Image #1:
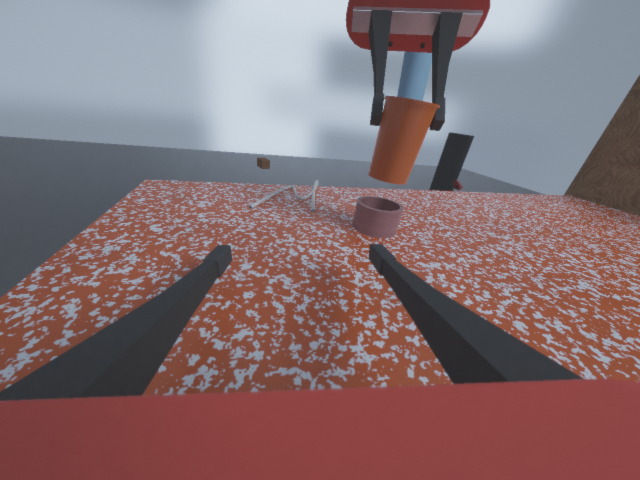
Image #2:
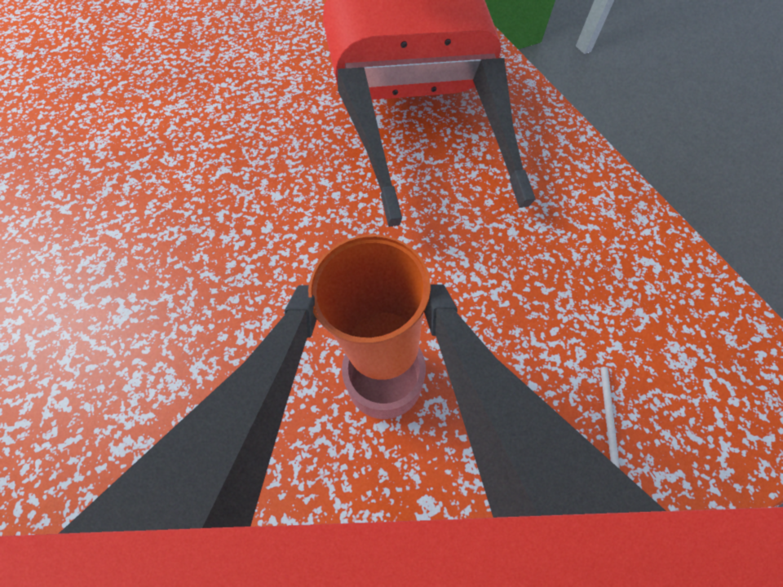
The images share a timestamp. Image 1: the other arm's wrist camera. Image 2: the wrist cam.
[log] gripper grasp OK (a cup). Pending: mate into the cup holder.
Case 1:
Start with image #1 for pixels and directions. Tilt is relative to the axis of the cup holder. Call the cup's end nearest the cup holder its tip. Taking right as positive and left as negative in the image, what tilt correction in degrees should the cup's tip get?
4°

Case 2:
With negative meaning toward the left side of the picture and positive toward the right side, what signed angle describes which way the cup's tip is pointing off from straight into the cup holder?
-4°

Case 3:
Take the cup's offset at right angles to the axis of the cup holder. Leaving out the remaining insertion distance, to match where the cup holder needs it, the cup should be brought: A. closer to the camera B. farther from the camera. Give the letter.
B

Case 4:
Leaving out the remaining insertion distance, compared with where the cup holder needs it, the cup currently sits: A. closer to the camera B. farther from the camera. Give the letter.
A
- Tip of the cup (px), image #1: [386, 178]
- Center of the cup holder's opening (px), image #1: [380, 203]
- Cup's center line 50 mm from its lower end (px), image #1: [405, 119]
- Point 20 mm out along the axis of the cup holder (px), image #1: [384, 183]
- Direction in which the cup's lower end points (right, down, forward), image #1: [-0.17, 0.85, 0.50]
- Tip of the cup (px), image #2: [382, 344]
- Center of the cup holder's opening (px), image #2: [383, 367]
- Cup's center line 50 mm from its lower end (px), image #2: [372, 301]
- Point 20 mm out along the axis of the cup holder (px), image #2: [383, 356]
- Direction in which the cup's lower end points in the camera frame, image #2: [0.06, 0.45, 0.89]
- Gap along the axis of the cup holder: 26 mm
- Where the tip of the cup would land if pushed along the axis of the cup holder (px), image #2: [383, 360]
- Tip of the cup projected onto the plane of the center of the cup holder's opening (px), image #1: [380, 204]
